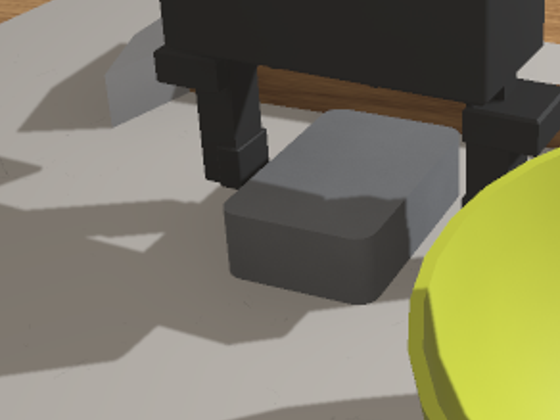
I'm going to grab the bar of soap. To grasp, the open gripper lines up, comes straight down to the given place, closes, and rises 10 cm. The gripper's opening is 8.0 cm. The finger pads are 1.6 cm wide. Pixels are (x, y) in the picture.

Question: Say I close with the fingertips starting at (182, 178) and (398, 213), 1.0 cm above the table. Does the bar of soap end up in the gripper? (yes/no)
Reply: no
